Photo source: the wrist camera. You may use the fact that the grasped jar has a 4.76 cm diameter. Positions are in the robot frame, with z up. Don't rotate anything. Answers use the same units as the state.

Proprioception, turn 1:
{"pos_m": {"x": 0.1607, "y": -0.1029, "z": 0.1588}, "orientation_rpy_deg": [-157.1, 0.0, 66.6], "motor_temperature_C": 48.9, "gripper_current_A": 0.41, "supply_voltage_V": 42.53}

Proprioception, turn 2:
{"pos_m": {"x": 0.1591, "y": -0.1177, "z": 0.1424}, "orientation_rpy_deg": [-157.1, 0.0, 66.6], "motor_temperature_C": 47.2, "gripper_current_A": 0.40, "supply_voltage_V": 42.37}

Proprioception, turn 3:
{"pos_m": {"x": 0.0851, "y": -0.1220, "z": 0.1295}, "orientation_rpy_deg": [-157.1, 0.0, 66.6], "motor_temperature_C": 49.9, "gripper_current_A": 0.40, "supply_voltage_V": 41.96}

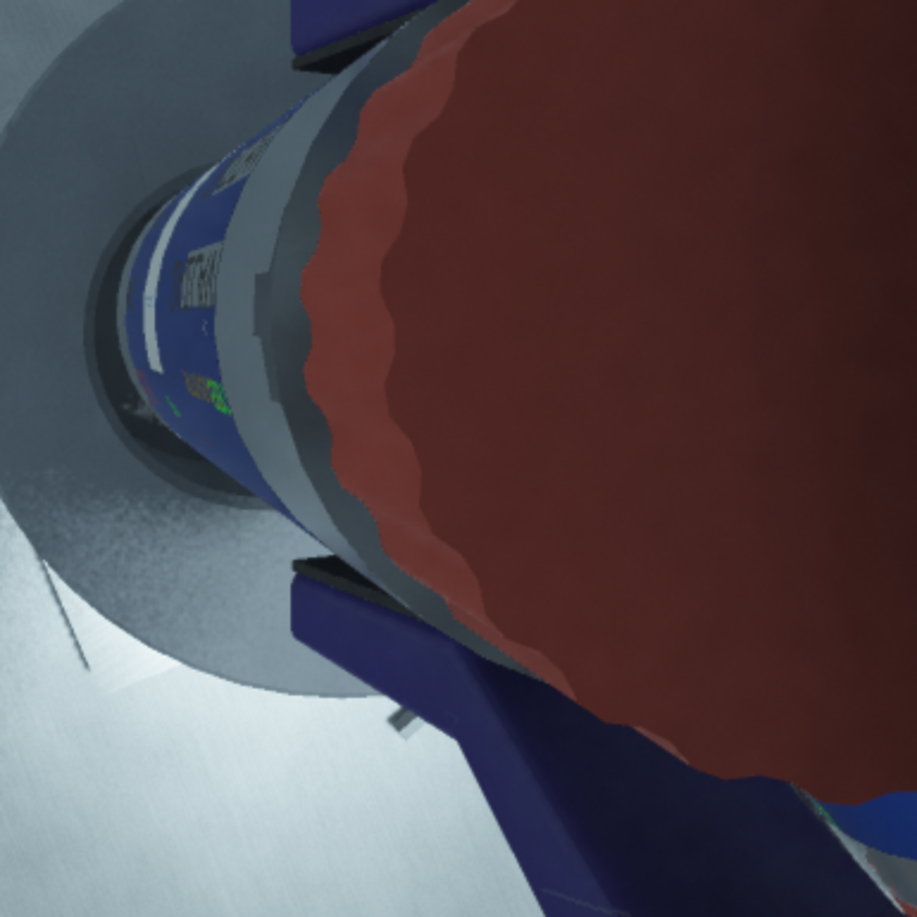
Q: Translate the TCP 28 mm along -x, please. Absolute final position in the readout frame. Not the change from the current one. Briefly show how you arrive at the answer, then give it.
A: Now at {"x": 0.0851, "y": -0.1220, "z": 0.1295}
Move by {"x": -0.0280, "y": 0.0000, "z": 0.0000}
x: 0.0851 - 0.0280 = 0.0571
y: -0.1220 + 0.0000 = -0.1220
z: 0.1295 + 0.0000 = 0.1295
Final answer: {"x": 0.0571, "y": -0.1220, "z": 0.1295}
